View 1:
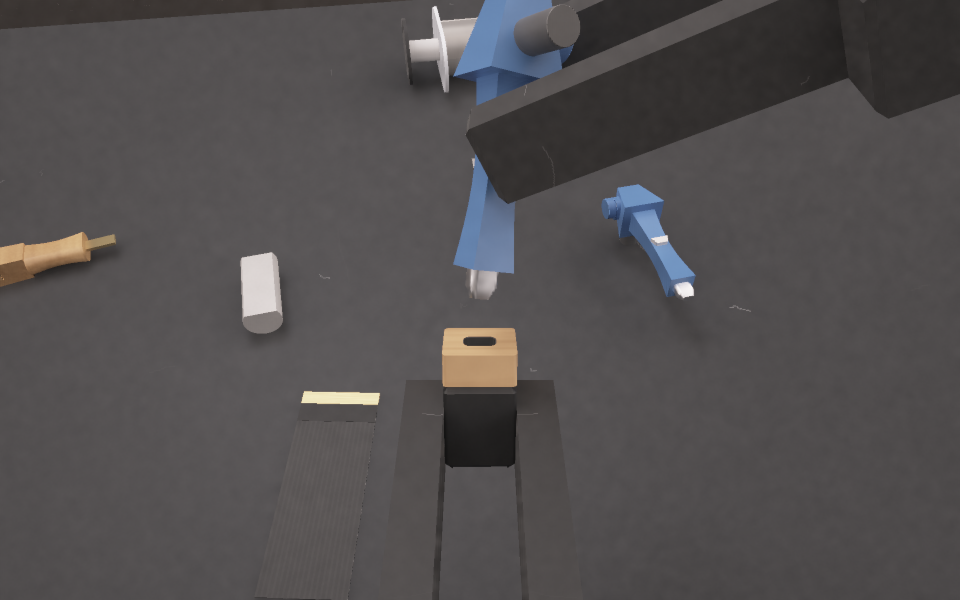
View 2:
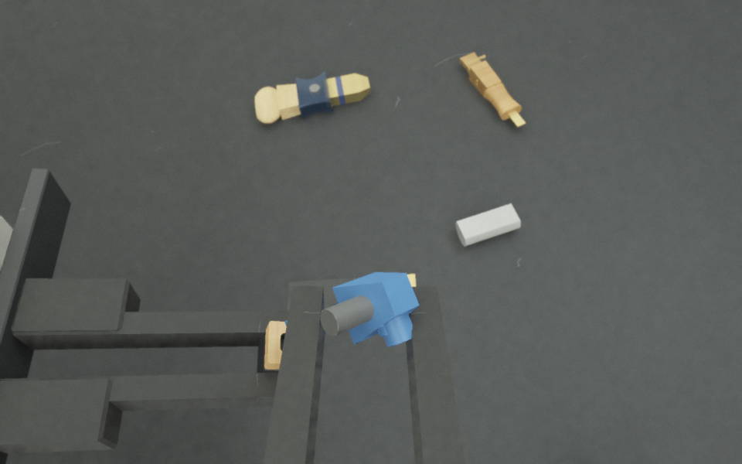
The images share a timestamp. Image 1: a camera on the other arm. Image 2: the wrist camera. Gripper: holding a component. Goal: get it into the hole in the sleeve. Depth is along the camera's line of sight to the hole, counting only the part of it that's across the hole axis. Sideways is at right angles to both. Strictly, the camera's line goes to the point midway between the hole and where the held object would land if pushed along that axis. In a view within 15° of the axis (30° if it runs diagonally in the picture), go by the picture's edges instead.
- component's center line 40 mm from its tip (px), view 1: (510, 60)

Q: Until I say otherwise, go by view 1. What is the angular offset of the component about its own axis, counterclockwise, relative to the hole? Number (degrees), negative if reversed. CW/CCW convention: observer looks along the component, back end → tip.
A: 27
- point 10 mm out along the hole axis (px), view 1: (479, 288)
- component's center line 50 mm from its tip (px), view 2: (399, 294)
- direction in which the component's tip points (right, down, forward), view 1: [-0.13, 0.98, 0.12]

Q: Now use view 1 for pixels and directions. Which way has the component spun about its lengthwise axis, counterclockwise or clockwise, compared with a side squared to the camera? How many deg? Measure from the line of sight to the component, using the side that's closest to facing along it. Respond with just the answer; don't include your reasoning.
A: counterclockwise, 29°
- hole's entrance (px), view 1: (479, 341)
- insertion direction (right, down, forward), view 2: [-0.32, 0.47, 0.82]
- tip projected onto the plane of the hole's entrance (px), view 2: (286, 342)
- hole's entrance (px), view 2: (286, 342)
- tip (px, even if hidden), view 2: (292, 333)
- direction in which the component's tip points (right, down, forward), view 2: [-0.58, 0.31, 0.76]
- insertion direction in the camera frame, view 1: [0.00, 0.92, 0.40]

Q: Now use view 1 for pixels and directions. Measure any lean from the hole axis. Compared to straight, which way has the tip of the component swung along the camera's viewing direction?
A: Toward the camera

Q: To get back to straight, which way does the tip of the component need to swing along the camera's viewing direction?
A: Away from the camera
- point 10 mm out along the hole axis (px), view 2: (293, 331)
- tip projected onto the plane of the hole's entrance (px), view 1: (479, 341)
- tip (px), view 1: (479, 298)

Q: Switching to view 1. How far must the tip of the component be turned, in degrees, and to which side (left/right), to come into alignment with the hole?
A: 8 degrees, right

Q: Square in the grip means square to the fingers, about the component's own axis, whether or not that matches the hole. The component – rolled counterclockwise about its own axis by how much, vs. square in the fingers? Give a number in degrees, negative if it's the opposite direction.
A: 27
